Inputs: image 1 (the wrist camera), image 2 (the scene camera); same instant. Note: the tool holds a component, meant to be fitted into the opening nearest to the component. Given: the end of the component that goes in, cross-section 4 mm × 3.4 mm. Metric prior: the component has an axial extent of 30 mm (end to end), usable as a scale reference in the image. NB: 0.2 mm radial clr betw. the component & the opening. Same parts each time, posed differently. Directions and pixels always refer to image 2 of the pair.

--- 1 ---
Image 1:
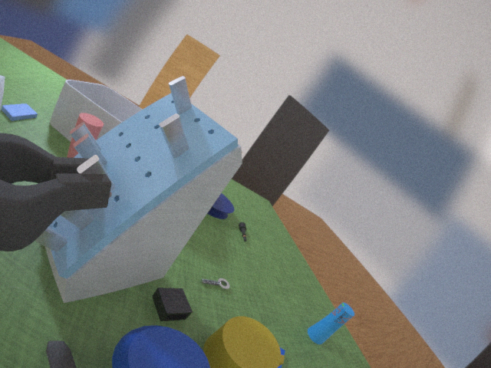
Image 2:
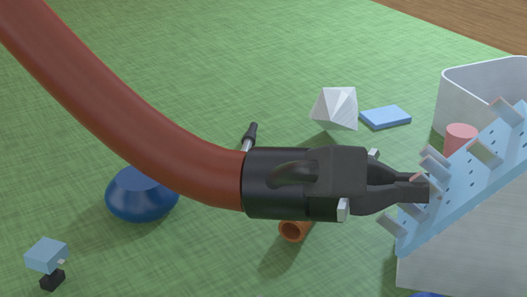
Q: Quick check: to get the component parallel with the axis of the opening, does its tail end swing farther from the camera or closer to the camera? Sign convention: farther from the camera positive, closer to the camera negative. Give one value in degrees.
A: 11
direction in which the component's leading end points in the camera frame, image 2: [0.73, 0.59, 0.34]

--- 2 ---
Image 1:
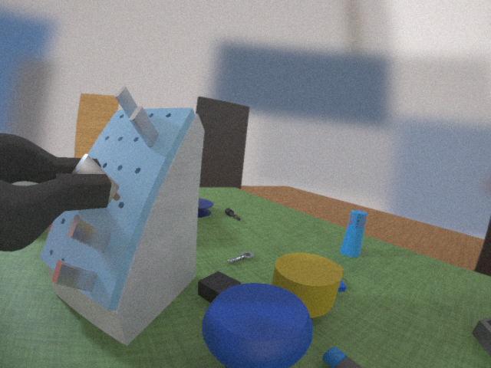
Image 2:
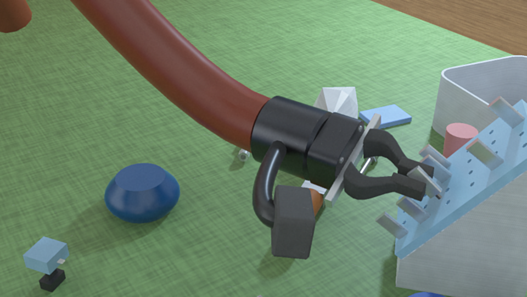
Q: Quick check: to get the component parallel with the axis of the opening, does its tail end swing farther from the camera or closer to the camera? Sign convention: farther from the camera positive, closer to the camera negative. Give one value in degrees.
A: -5
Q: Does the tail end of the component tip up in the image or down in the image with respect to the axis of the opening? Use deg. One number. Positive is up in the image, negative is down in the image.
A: 6
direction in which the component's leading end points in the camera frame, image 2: [0.71, 0.70, 0.08]

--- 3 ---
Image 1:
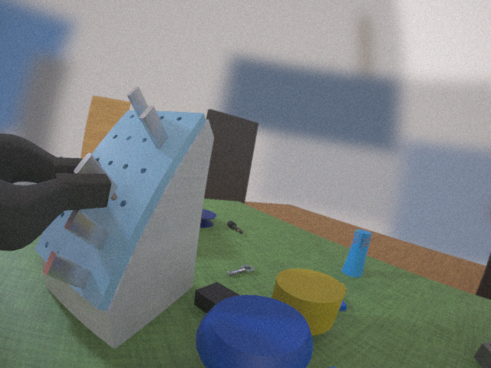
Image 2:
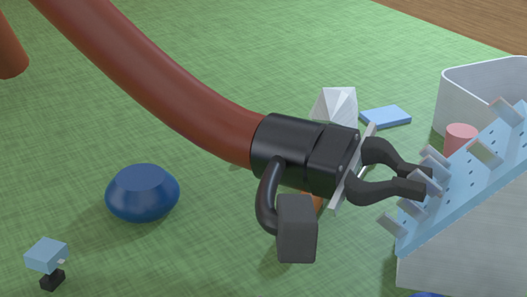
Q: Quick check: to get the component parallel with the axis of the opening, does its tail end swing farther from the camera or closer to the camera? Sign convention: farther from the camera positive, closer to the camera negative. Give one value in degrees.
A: 1
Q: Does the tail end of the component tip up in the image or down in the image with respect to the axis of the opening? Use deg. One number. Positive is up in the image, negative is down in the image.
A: 0
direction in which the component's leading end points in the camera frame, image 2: [0.78, 0.60, 0.17]

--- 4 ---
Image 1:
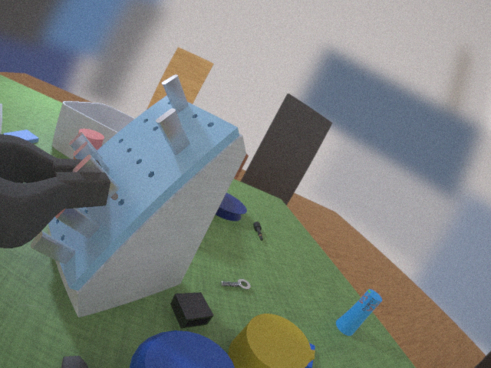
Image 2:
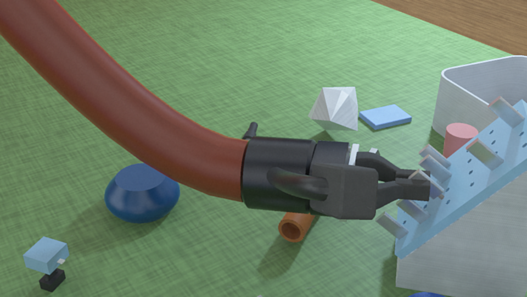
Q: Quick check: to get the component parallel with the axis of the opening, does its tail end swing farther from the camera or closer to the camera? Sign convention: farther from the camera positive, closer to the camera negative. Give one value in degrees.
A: 0
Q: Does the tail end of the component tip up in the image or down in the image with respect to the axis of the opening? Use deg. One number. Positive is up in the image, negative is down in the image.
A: 0
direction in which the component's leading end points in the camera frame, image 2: [0.78, 0.61, 0.16]

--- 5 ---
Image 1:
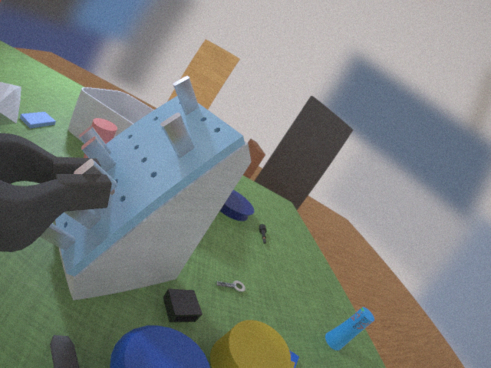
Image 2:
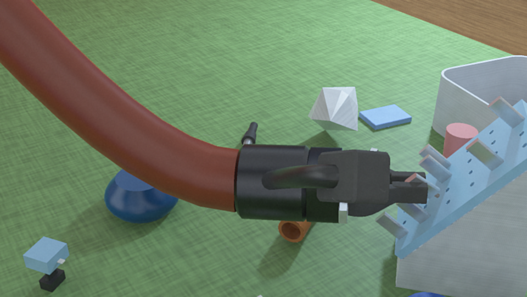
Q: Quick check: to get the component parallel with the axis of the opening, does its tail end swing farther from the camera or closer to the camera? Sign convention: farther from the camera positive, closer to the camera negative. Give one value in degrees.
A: 15
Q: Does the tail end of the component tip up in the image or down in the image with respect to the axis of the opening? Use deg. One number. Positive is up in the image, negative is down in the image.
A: -6
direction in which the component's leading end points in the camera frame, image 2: [0.80, 0.46, 0.39]

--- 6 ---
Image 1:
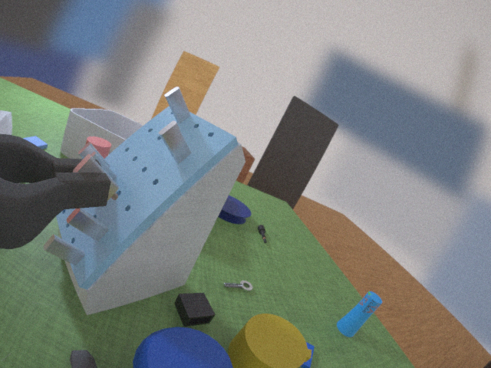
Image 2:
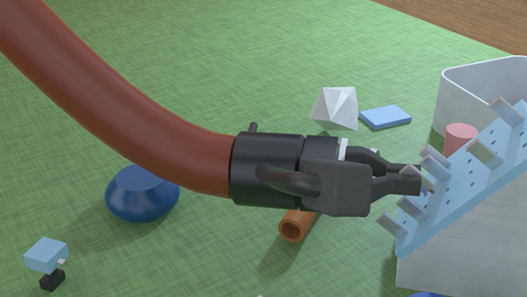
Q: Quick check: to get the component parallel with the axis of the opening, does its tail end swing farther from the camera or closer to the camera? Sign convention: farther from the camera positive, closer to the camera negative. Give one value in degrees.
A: 2
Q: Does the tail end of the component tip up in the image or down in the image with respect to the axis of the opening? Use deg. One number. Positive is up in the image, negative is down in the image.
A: 0
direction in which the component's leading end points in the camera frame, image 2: [0.78, 0.60, 0.19]
